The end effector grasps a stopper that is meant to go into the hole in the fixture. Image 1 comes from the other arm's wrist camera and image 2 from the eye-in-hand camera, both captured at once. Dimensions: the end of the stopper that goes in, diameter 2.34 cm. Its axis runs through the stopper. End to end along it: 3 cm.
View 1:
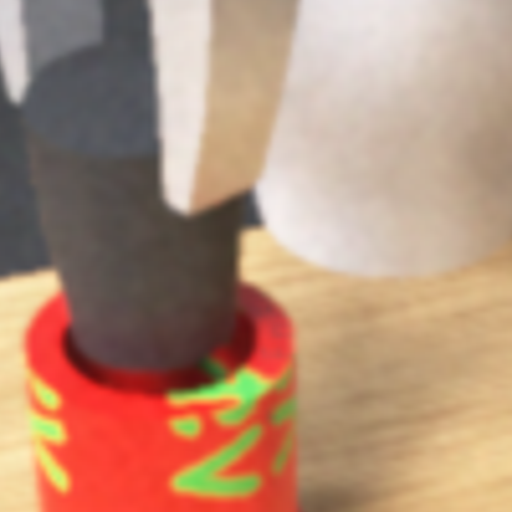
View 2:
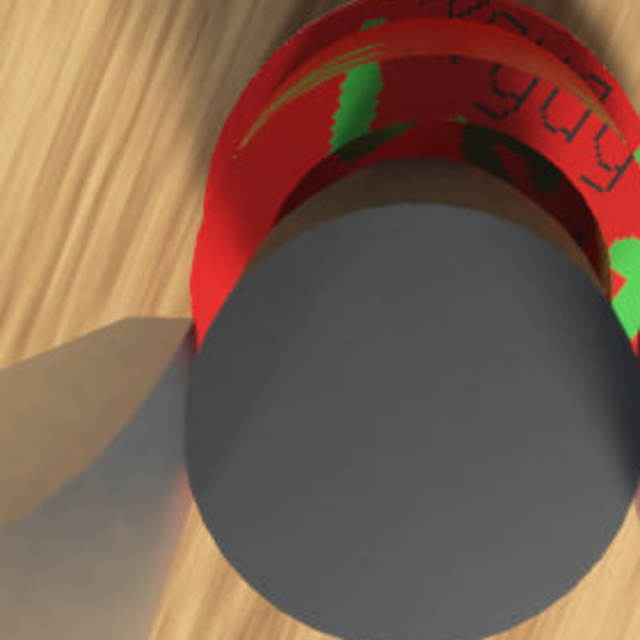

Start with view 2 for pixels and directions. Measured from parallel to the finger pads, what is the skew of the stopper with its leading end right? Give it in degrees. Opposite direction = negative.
0.0
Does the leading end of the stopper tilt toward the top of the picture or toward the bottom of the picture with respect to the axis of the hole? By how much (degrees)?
2.1 degrees up
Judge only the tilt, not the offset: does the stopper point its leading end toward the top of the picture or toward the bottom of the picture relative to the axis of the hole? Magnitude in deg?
2.1 degrees up
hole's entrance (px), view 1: x=159, y=339
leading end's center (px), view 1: x=153, y=322
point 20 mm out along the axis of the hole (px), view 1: x=151, y=189
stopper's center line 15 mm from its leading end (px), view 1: x=143, y=212
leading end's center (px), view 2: x=420, y=300
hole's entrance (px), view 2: x=436, y=295
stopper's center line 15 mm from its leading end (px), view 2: x=419, y=359
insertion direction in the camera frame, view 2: [-0.11, -0.13, 0.99]
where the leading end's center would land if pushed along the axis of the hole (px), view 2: x=420, y=295
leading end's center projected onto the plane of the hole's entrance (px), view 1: x=154, y=335
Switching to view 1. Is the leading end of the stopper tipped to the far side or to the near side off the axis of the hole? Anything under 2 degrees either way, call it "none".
none
